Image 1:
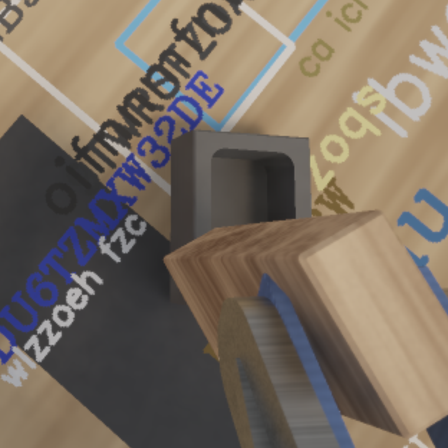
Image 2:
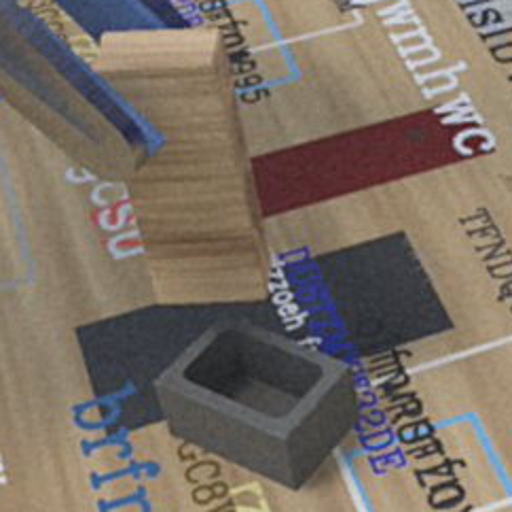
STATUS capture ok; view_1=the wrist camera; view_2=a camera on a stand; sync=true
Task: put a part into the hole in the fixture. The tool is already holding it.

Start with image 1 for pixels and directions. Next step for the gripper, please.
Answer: Twist the part 31.6° clockwise, as seen from its rear end. Shift the part 14.5 mm up in the image and 11.0 mm farther from the camera. Then guide it straight in.

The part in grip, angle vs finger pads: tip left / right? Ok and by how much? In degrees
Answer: 1.4° left

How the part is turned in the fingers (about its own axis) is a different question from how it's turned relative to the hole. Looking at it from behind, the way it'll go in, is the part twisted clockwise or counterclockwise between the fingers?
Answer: counterclockwise
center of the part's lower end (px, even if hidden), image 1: (221, 299)
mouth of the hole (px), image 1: (253, 219)
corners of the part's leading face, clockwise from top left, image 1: (165, 259), (216, 231), (278, 339), (227, 370)
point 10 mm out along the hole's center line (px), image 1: (272, 217)
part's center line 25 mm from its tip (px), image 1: (274, 306)
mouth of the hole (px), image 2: (253, 372)
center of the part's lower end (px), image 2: (216, 284)
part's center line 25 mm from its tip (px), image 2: (194, 195)
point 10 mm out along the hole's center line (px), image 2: (245, 339)
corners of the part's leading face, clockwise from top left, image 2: (169, 268), (269, 264), (264, 299), (162, 304)
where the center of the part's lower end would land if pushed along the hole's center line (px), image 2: (225, 319)
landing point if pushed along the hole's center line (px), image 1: (203, 297)
